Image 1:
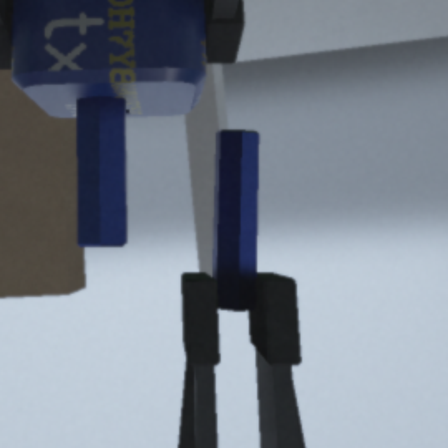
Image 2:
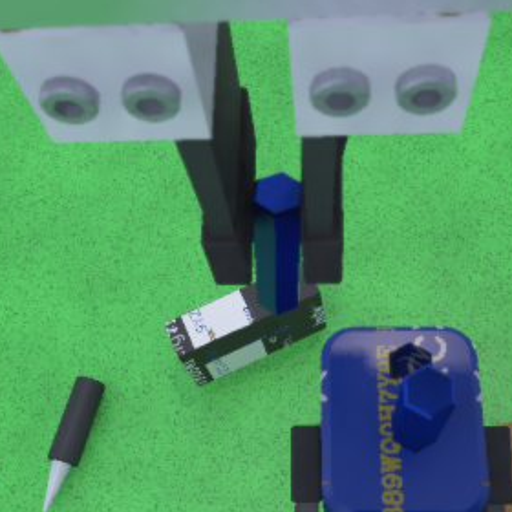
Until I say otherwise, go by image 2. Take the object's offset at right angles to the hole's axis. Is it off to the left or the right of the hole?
left

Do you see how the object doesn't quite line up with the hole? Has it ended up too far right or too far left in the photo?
It's ended up too far left.

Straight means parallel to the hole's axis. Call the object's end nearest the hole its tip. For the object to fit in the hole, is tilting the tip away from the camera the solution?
Yes

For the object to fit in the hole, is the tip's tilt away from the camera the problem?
No

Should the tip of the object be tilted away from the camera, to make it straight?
Yes

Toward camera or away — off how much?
12.0 mm away from the camera.

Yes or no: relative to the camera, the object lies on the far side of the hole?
Yes

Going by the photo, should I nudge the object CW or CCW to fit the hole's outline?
Nudge it 6° CCW.

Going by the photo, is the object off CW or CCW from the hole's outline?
It's off 6° CW.

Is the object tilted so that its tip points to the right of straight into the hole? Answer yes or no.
no
